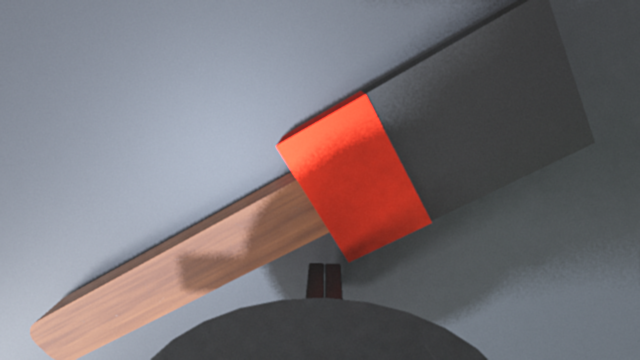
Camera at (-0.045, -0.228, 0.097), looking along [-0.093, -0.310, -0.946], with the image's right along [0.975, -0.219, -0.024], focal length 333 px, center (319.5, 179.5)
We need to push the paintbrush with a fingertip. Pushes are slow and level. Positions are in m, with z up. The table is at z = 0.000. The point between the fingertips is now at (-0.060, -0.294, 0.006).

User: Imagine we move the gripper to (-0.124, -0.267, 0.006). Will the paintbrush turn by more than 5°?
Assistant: Yes

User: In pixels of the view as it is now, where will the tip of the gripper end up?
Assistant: (109, 251)

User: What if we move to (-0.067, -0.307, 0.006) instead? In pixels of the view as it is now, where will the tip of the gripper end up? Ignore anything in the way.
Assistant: (312, 323)

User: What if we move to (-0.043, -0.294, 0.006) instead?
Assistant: (377, 279)
